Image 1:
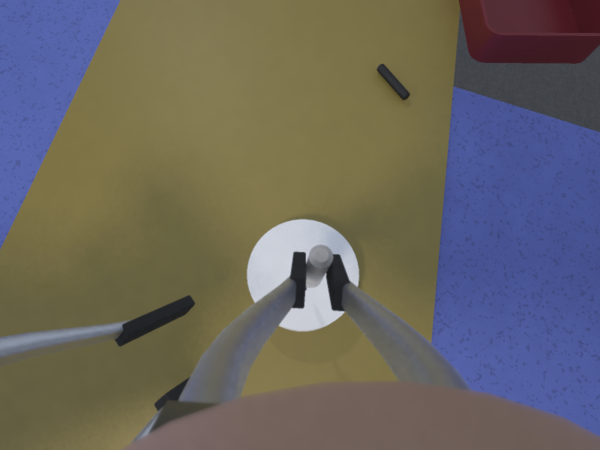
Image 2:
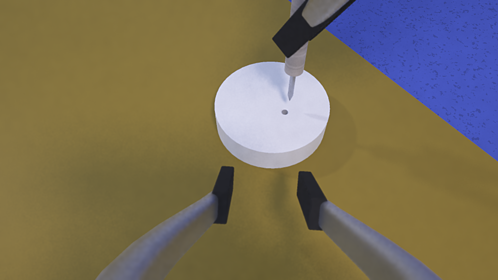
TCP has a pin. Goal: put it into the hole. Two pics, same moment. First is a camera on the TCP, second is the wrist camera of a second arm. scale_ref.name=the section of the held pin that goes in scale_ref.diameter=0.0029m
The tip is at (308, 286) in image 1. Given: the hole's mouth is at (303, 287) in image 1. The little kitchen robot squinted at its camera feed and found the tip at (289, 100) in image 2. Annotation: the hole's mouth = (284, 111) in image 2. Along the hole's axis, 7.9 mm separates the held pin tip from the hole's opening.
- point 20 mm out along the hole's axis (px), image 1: (304, 281)
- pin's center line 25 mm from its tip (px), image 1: (312, 277)
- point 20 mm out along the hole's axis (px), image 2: (287, 87)
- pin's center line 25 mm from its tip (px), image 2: (294, 66)
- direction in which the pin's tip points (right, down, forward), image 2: [0.00, 0.57, 0.82]
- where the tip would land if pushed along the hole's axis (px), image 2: (288, 109)
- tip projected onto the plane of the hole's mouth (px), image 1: (308, 288)
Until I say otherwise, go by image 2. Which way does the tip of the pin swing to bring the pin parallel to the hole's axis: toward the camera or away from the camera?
away
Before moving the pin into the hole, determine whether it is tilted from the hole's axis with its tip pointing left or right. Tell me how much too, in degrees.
0°
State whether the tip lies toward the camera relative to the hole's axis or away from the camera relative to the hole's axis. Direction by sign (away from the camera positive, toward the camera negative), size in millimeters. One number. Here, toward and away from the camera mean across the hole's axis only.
1.7
